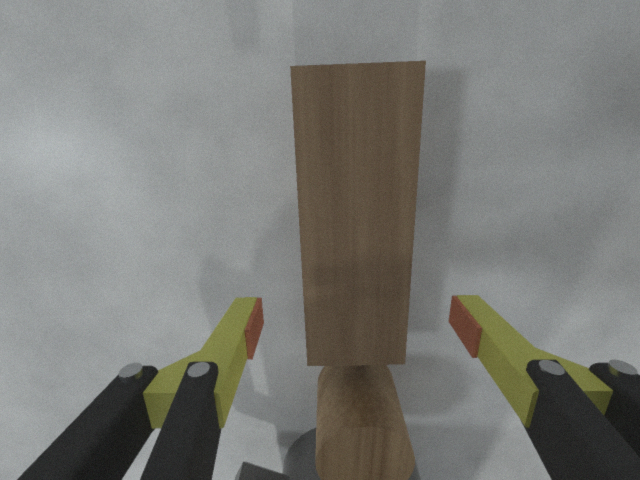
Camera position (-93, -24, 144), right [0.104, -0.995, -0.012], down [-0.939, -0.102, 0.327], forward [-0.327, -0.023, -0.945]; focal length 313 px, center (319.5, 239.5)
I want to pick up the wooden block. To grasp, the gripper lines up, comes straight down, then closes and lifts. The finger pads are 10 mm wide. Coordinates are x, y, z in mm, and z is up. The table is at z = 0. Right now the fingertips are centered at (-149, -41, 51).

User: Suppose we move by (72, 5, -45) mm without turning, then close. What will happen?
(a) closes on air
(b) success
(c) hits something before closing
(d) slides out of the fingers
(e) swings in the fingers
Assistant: b

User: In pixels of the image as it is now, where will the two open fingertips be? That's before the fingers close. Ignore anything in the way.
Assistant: (279, 92) and (437, 89)

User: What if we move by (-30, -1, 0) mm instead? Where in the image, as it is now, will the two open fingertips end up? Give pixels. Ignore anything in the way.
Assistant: (261, 380) and (432, 379)

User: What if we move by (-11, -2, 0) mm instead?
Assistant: (267, 338) and (448, 337)

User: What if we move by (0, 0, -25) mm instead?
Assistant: (274, 277) and (426, 275)

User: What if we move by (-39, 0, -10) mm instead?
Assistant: (263, 378) and (417, 377)

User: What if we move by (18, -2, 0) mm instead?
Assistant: (272, 262) and (470, 260)

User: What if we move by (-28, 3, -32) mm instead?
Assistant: (266, 324) and (401, 323)

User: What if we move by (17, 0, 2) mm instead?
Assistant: (264, 265) and (465, 263)
